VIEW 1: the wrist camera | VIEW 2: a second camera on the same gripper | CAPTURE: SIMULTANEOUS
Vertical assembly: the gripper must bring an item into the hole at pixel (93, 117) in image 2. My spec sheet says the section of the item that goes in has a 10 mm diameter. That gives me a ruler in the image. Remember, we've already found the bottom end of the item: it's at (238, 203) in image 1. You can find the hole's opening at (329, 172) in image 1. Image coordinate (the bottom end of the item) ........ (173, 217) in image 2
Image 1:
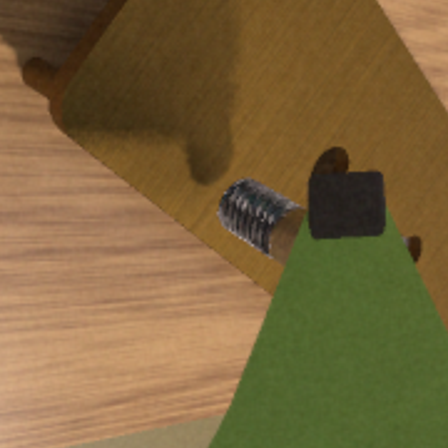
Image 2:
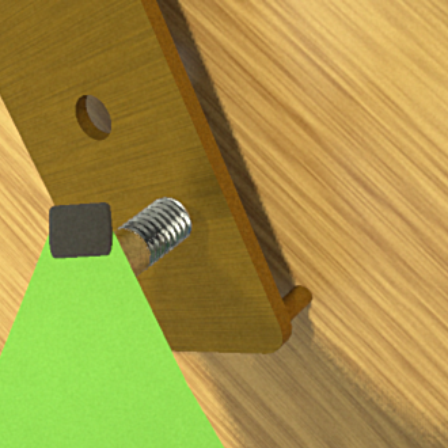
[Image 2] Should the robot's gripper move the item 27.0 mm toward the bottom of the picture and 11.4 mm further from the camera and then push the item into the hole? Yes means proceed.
No. That move goes the wrong way. Move the item 27.0 mm toward the top of the picture and 11.4 mm further from the camera. Then guide it straight in.
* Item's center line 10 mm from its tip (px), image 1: (277, 226)
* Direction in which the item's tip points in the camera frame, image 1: [-0.64, -0.47, 0.61]
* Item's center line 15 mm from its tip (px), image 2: (125, 253)
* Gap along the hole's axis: 6.6 mm
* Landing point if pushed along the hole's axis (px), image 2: (192, 202)
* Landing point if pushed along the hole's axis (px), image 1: (214, 188)
